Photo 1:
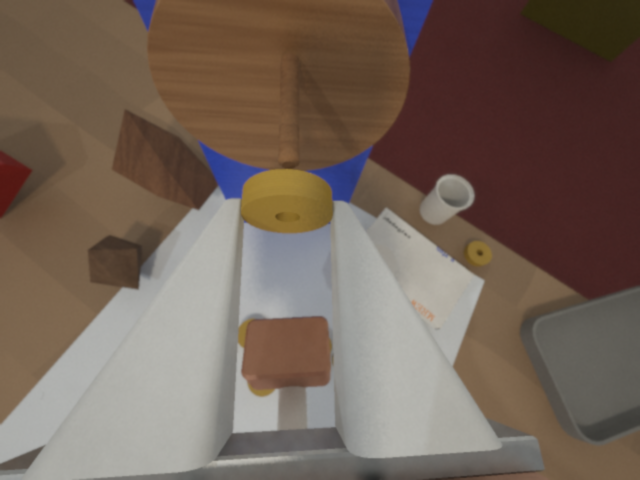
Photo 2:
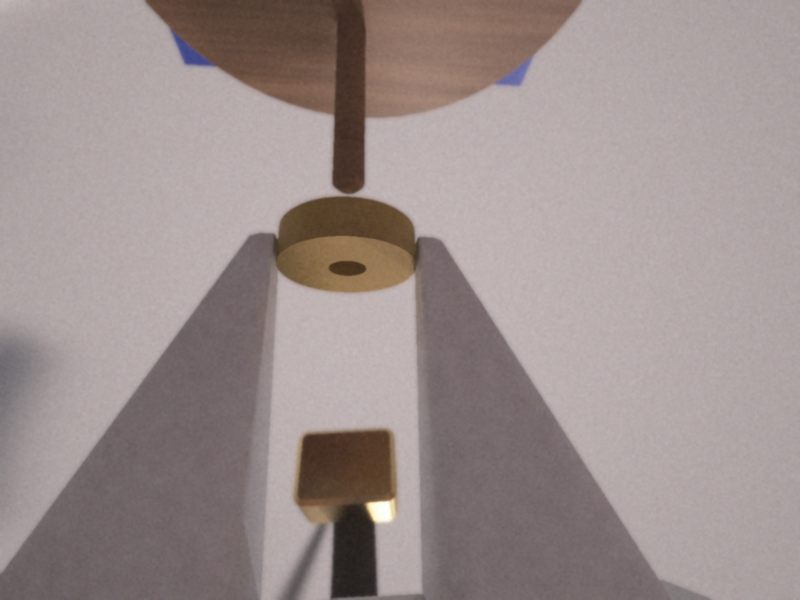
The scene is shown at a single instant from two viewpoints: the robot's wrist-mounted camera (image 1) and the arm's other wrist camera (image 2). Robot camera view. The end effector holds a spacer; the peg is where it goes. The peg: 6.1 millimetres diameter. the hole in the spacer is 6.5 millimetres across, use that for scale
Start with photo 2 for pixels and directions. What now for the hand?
It's lined up and straight, so slide it straight on.
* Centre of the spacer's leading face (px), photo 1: [288, 193]
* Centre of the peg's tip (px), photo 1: [288, 165]
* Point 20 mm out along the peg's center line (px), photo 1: [288, 231]
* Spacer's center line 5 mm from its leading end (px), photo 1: [287, 210]
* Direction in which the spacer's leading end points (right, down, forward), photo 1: [-0.02, -0.94, 0.34]
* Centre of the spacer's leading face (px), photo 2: [348, 232]
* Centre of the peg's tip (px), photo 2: [348, 188]
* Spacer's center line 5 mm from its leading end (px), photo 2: [347, 257]
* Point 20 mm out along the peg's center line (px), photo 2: [346, 289]
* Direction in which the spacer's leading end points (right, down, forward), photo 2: [-0.02, -0.94, 0.34]
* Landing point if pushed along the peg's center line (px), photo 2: [348, 188]
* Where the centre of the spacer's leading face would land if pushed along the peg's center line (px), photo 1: [288, 165]
